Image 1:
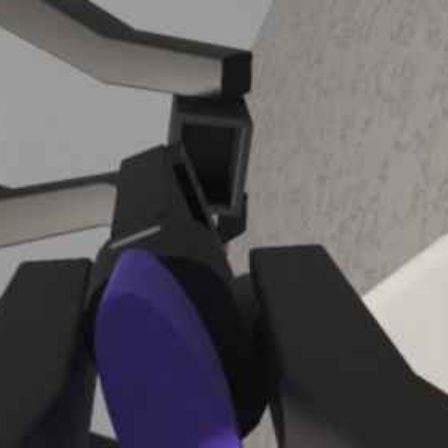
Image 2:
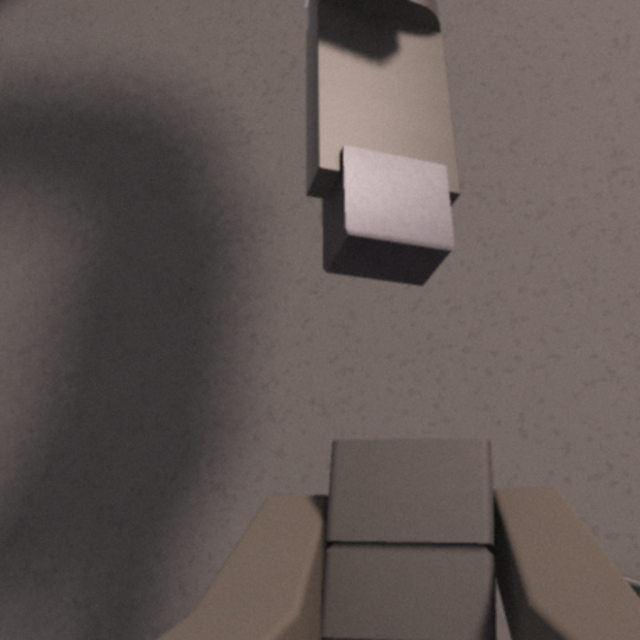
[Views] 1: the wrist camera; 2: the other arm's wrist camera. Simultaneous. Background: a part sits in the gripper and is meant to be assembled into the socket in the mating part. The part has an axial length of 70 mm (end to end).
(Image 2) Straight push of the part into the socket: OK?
No. Tilt the part's rear end 5° to the right, pivoting on its tip. Twist it 29° clockwise, as seen from its rear end. Move the part 4.6 mm to the right and 7.8 mm away from the viewer. Then slide it straight in.

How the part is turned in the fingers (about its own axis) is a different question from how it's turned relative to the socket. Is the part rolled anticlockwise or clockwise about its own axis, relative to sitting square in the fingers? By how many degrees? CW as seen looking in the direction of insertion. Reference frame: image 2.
18° anticlockwise

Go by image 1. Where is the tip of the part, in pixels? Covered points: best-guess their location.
(168, 193)

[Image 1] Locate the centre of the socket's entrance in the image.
(208, 165)

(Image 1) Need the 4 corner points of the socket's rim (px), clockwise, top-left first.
(185, 123), (242, 130), (231, 207), (175, 200)

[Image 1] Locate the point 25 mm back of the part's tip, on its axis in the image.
(170, 248)

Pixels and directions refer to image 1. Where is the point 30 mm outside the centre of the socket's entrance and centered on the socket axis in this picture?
(218, 231)

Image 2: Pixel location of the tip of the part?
(387, 262)

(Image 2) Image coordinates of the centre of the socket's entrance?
(416, 456)

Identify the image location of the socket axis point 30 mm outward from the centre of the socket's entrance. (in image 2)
(420, 259)

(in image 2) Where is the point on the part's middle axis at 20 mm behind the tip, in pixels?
(381, 147)

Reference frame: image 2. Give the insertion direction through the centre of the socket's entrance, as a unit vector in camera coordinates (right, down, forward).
[-0.04, 0.90, -0.44]

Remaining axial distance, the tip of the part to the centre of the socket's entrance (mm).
24.9 mm

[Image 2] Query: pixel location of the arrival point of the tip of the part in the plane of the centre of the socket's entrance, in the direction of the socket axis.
(380, 437)

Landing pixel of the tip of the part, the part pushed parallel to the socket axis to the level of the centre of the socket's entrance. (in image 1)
(167, 144)

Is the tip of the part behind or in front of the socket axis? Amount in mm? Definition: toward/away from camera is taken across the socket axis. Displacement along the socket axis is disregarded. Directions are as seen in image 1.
5.0 mm in front

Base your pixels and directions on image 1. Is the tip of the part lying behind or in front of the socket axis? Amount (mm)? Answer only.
5.0 mm in front
